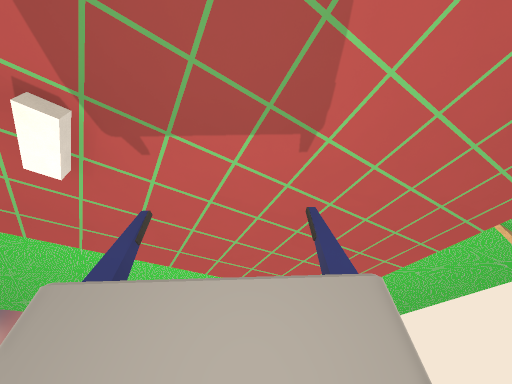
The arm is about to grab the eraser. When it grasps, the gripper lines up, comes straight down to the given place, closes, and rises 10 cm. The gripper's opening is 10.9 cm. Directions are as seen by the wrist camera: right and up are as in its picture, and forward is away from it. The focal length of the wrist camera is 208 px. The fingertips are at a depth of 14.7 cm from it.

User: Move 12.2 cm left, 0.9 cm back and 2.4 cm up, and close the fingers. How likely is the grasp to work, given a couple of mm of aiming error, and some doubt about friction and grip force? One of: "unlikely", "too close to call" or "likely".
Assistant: unlikely

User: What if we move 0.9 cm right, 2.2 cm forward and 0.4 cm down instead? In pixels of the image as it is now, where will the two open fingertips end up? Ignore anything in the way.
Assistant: (175, 215) and (310, 212)
